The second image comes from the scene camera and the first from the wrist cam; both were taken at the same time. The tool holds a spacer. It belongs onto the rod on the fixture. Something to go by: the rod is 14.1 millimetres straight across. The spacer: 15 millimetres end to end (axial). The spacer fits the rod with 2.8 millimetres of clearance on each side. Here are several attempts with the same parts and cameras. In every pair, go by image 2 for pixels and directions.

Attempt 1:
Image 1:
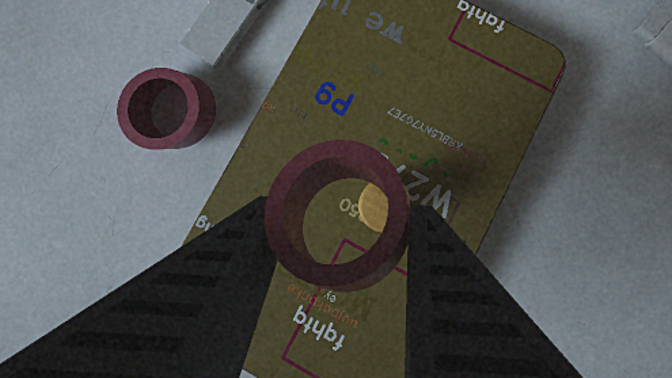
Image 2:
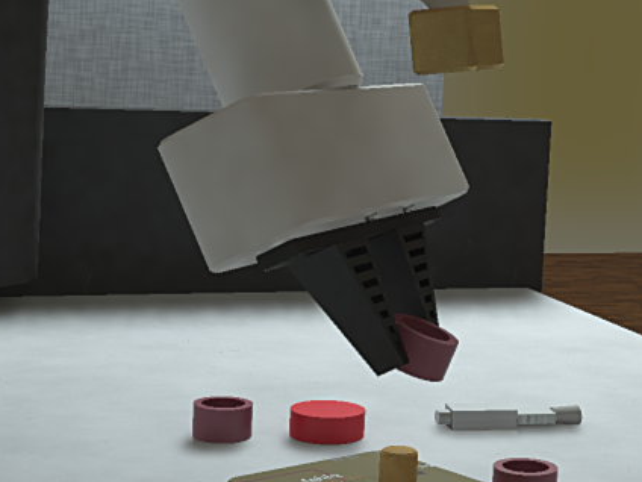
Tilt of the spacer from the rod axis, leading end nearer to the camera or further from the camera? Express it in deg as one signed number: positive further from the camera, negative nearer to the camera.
3.2

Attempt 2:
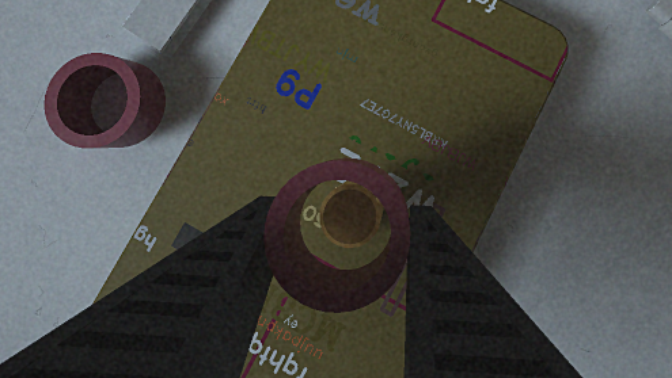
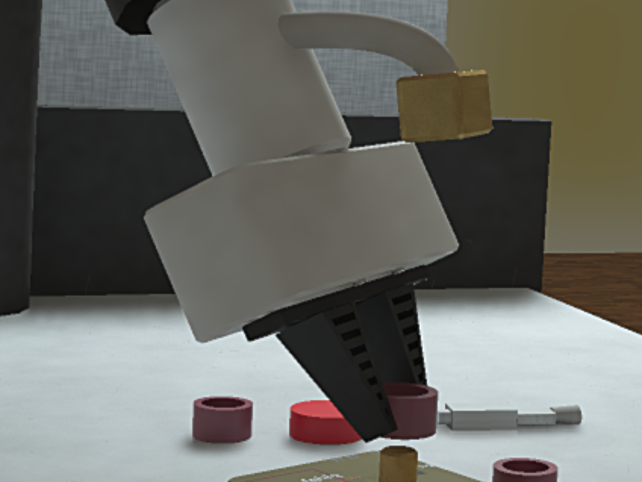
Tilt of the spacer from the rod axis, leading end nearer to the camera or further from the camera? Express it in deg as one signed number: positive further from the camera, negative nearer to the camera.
0.0

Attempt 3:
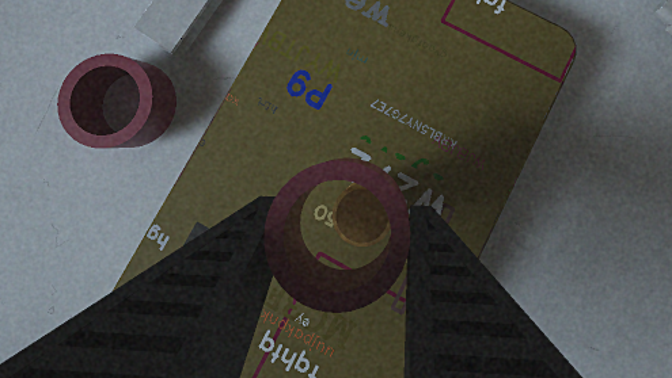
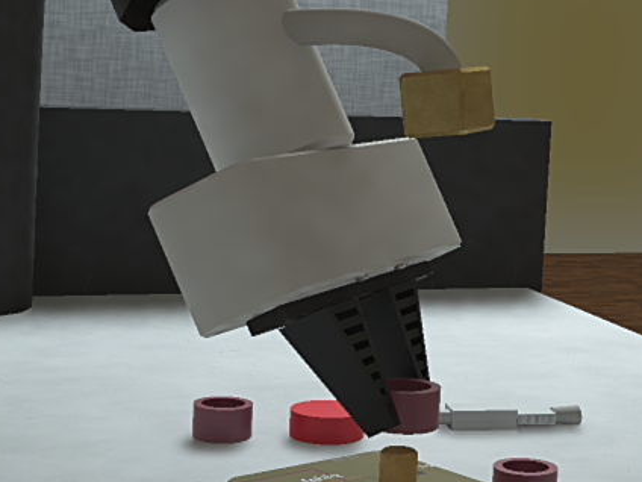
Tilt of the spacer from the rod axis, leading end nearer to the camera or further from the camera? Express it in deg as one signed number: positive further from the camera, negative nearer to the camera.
-0.1

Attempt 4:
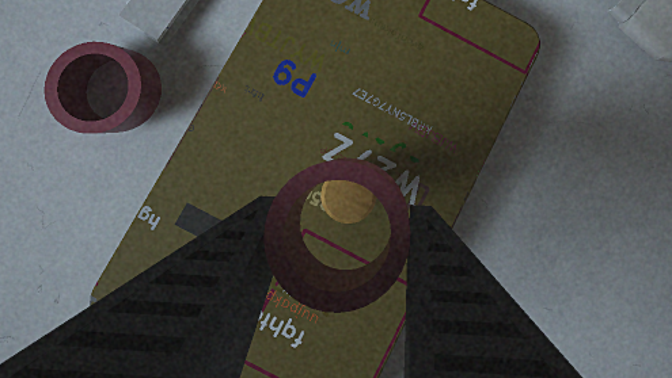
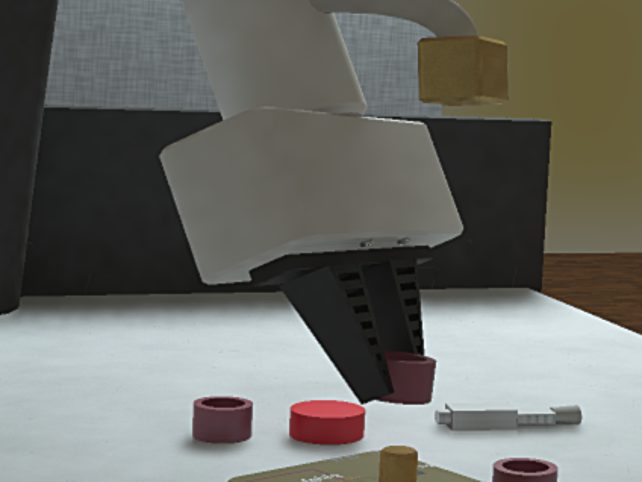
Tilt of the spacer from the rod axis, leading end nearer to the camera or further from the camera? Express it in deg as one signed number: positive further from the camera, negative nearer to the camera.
-3.7
